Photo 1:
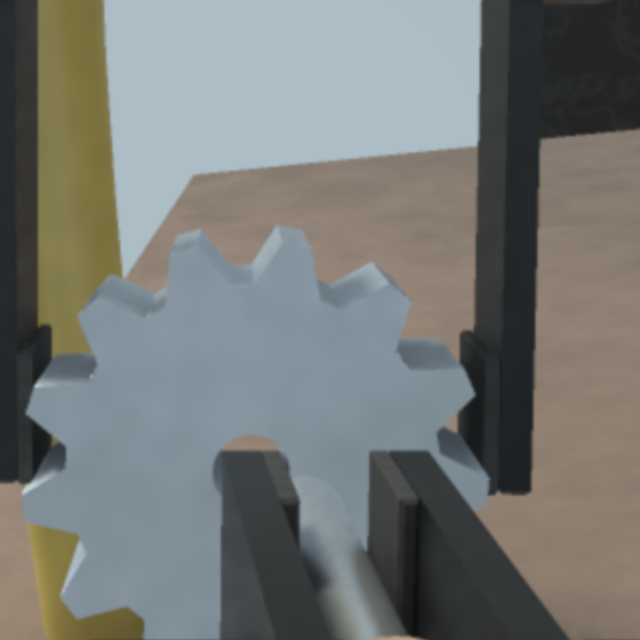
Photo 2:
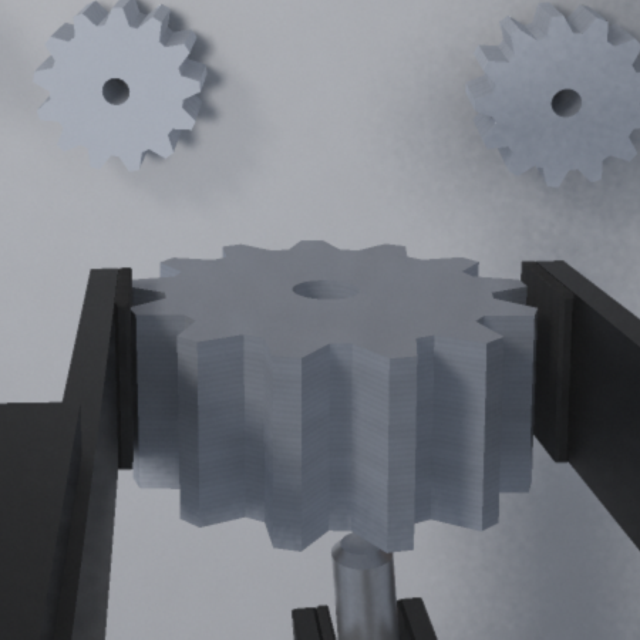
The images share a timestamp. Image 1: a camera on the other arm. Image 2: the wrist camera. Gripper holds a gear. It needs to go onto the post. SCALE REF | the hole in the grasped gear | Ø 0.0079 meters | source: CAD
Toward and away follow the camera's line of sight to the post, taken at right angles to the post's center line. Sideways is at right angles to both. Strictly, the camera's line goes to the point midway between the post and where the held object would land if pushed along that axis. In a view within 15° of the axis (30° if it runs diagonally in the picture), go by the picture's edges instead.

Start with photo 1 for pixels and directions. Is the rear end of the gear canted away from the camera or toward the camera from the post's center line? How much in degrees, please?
Away, 4 degrees
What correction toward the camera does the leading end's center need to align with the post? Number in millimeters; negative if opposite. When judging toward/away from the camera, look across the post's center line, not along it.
-1.4
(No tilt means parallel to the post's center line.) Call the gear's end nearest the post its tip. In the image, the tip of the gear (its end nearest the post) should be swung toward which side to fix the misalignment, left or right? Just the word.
right
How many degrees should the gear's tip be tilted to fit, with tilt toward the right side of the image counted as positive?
4°
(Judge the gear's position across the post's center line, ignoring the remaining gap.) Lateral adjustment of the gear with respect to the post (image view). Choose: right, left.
Right
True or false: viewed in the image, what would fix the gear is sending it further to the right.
True
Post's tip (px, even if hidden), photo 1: (301,511)
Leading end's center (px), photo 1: (251,472)
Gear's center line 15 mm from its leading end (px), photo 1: (249,441)
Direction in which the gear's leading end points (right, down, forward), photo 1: [-0.08, 0.08, -0.99]
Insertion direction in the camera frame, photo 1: [0.00, 0.13, -0.99]
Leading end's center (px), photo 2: (325,453)
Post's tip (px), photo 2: (361,543)
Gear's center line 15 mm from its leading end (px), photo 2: (325,333)
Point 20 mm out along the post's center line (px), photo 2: (350,391)
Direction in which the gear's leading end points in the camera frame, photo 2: [0.02, 0.99, 0.15]
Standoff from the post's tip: 12.4 mm
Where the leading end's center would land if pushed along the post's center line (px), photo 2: (332,546)
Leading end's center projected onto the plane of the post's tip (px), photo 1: (263,510)
